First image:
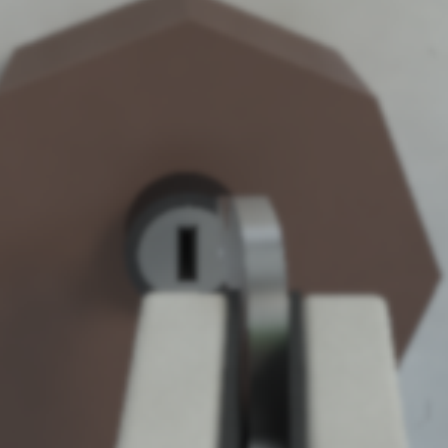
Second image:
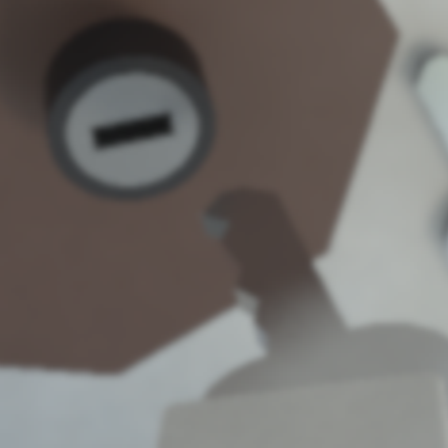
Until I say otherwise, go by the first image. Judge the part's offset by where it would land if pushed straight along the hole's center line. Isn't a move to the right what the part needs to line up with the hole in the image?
No
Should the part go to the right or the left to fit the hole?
It should go to the left.
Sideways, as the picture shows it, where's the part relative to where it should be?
Too far right
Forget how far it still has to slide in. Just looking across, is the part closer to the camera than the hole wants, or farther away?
closer
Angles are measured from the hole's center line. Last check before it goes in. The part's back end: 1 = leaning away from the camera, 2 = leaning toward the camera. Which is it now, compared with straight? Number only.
2
